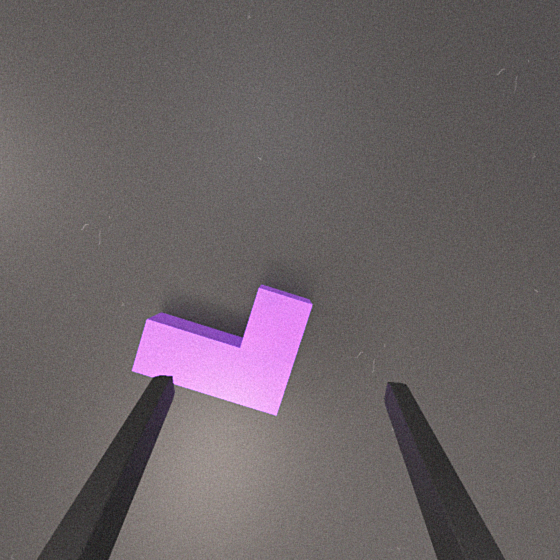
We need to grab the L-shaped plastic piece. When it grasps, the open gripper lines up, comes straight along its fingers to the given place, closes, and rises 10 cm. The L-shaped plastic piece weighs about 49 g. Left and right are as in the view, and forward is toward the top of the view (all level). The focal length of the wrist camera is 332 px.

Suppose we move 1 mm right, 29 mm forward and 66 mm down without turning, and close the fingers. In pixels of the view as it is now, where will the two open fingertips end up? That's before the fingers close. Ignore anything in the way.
(218, 274) and (347, 278)

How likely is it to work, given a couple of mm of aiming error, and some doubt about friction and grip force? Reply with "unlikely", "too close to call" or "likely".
unlikely
